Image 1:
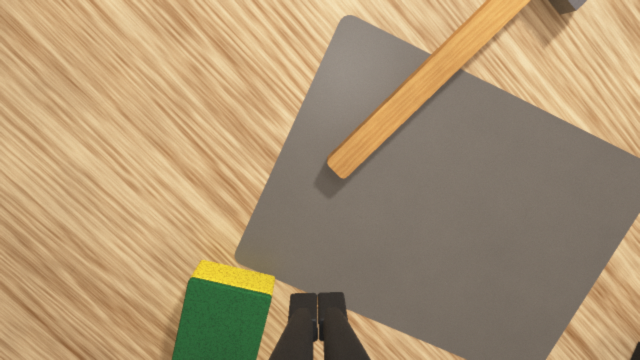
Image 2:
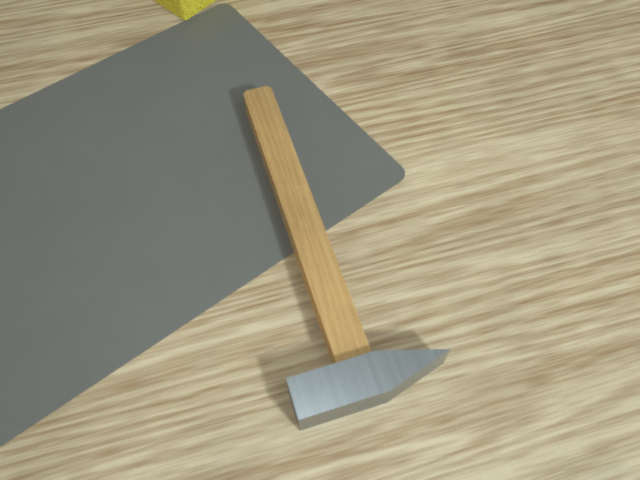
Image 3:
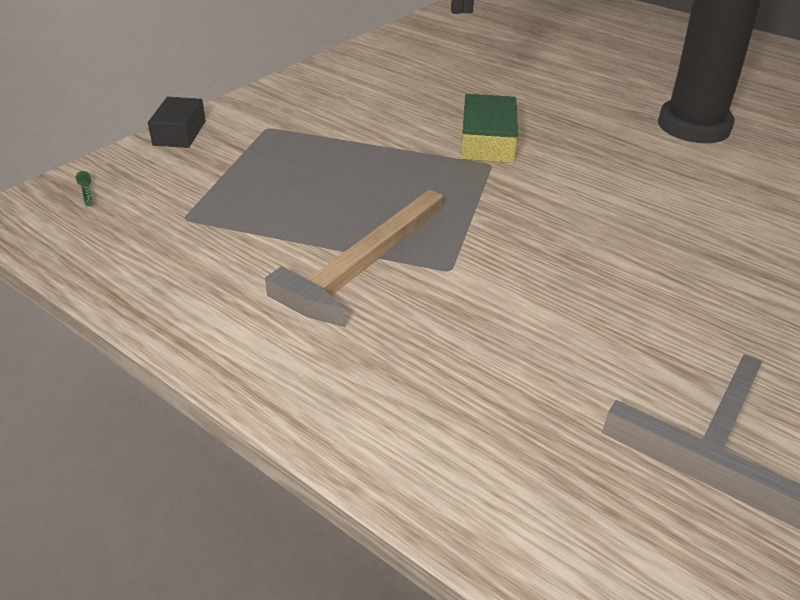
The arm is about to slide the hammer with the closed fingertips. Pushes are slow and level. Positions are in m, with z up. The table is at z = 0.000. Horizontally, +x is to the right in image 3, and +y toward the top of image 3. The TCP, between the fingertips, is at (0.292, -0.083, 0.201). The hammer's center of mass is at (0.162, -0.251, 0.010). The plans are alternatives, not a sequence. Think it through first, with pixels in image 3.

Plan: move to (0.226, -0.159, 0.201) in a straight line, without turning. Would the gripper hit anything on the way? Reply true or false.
Path of the gripper's tip: (461, 12) to (387, 42)
Height above the table: 0.201 m to 0.201 m
Nothing is in the way.
Answer: false

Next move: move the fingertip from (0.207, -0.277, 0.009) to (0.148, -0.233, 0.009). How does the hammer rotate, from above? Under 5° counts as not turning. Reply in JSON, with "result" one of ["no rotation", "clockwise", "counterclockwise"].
Center of mass: (313, 287)
Path: (361, 308) to (299, 276)
Looking along the push, its line passes 0.005 m right of the center of mass.
Pushing on the right turns it counterclockwise.
Answer: {"result": "counterclockwise"}

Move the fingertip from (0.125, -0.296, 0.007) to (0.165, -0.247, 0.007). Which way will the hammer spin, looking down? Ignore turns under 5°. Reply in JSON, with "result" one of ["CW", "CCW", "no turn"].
Center of mass: (313, 287)
Path: (265, 323) to (316, 288)
The line of the push goes through the center of mass.
That leaves almost no lever to turn it.
Answer: {"result": "no turn"}

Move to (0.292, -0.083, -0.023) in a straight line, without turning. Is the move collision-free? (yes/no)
Path of the gripper's tip: (461, 12) to (446, 216)
Height above the table: 0.201 m to -0.023 m
After 0.201 m, a finger hits the table at (440, 201).
Answer: no

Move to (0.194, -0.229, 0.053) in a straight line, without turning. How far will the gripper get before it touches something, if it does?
Path of the gripper's tip: (461, 12) to (348, 235)
Height above the table: 0.201 m to 0.053 m
Nothing is in the way.
Answer: All the way
